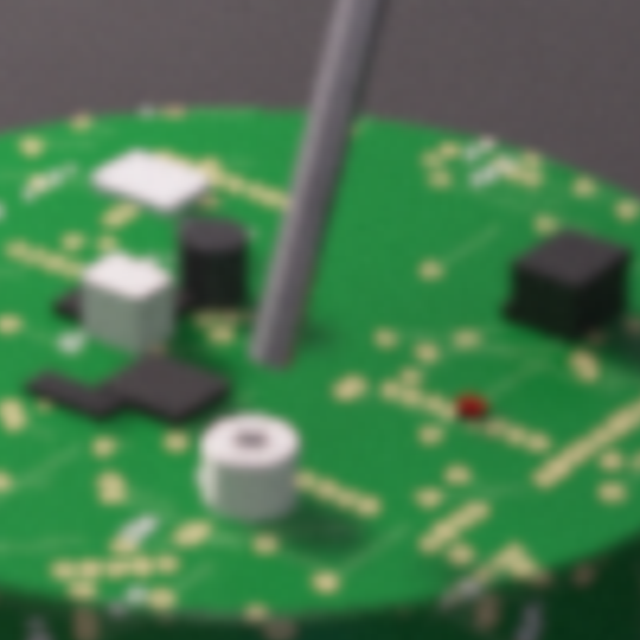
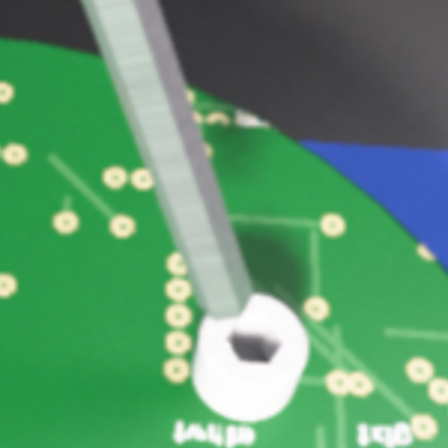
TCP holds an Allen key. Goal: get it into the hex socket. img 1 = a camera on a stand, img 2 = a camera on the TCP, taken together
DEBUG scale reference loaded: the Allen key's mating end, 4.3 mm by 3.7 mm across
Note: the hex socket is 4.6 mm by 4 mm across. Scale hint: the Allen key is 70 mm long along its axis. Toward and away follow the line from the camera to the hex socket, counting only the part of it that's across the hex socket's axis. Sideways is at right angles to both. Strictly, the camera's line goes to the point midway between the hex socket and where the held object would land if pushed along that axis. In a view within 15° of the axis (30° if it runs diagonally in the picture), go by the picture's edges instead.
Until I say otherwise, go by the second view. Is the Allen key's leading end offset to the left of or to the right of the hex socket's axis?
left
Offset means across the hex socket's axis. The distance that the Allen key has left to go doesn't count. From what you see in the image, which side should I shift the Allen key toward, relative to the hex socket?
The right
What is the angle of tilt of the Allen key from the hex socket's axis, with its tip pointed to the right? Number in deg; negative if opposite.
18
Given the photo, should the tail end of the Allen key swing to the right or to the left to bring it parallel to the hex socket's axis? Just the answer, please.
right
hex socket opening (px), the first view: (252, 439)
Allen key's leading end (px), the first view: (270, 363)
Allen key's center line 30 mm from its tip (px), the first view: (351, 49)
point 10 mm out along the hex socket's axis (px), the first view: (253, 344)
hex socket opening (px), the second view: (254, 339)
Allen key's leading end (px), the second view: (226, 301)
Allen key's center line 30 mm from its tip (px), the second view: (140, 59)
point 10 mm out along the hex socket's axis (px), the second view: (272, 281)
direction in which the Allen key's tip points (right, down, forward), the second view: [0.31, 0.59, 0.75]
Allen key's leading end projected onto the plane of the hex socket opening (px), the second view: (216, 338)
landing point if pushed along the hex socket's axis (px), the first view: (269, 426)
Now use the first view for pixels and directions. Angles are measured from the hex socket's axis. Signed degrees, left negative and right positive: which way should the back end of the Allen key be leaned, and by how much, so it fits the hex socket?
-13°
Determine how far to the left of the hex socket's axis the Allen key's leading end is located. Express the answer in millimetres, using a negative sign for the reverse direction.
-2
